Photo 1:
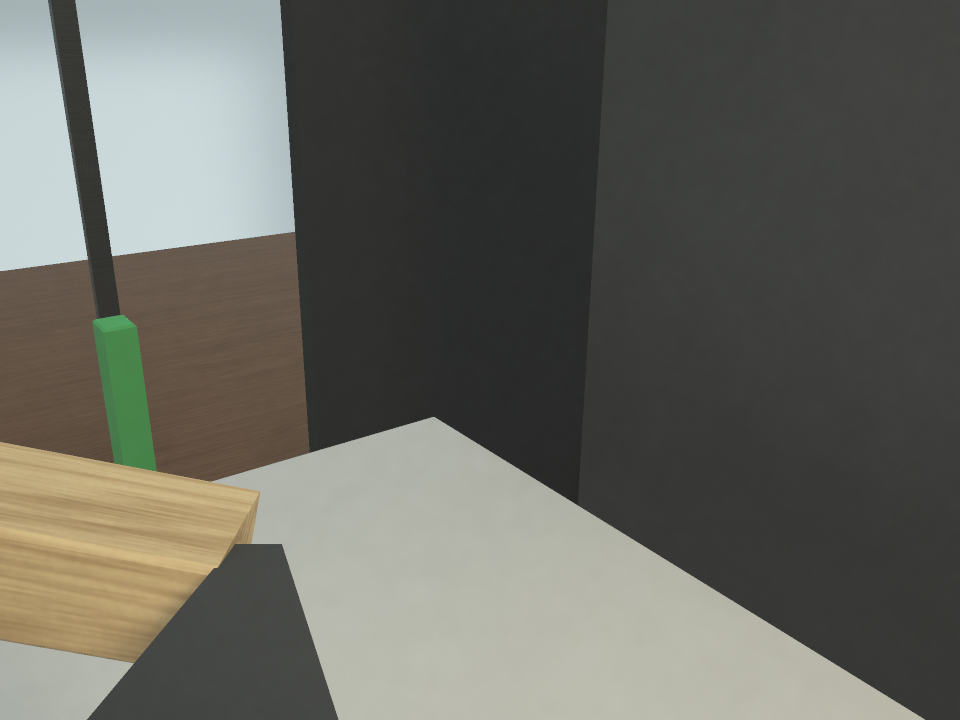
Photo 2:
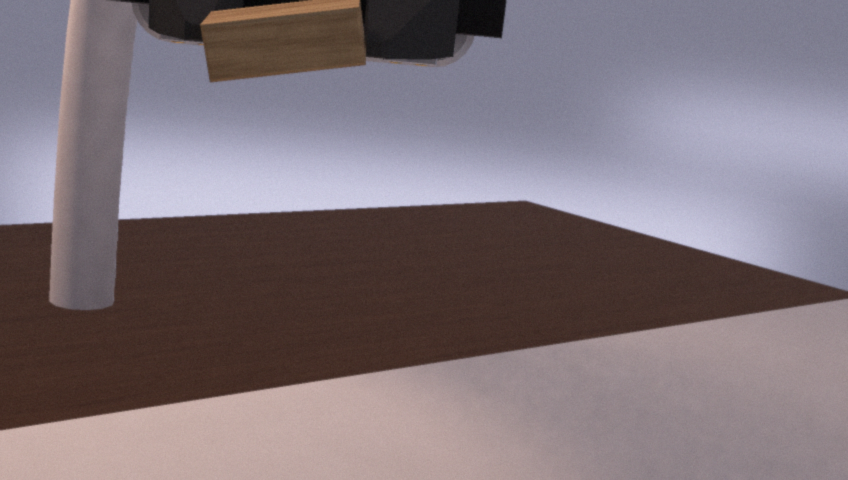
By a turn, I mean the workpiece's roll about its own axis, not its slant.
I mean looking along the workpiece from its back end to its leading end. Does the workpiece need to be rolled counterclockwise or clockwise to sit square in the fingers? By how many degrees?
Counterclockwise, 12 degrees
